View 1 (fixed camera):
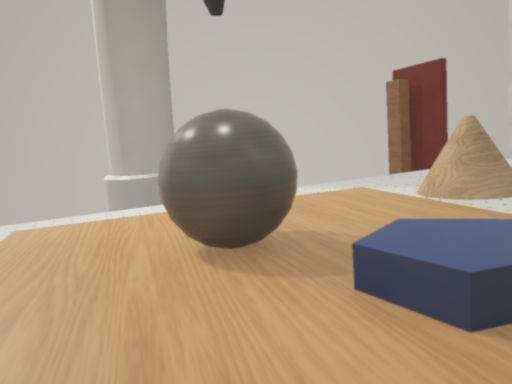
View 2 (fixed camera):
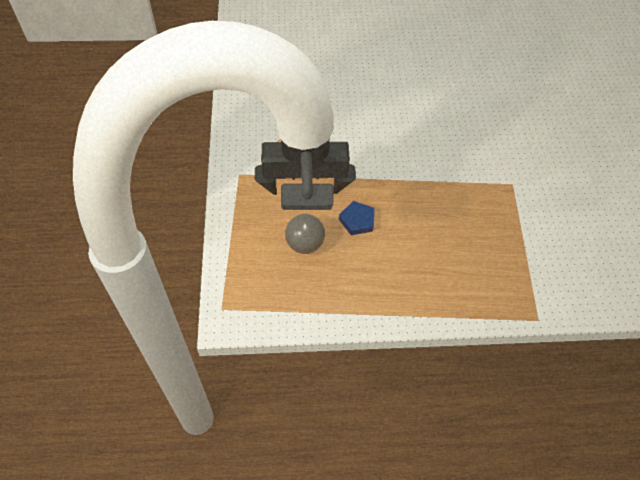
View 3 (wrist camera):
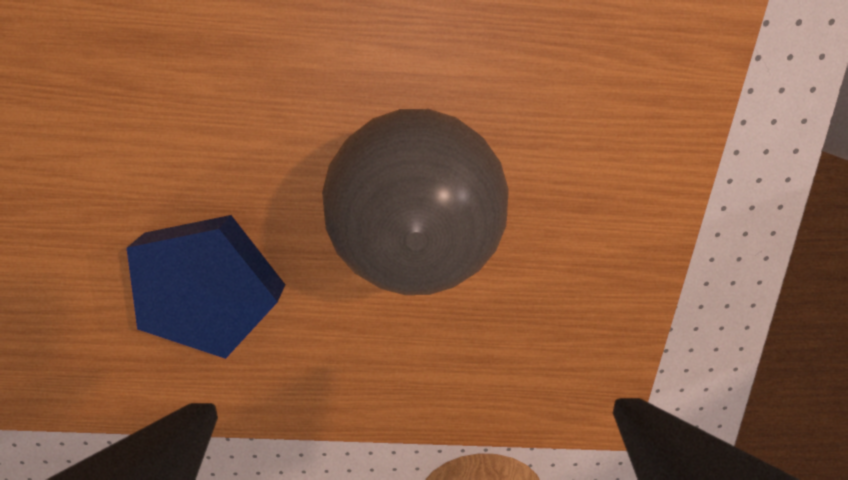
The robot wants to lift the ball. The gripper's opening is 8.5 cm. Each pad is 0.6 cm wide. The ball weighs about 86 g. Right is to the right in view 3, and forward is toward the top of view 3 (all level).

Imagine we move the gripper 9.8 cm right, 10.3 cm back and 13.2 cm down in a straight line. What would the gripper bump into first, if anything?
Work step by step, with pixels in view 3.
Path of the gripper's tip: (416, 409) to (603, 383)
Height above the table: 12.0 cm to -1.2 cm
After 17.6 cm, a finger hits the table at (687, 386).
Answer: The table
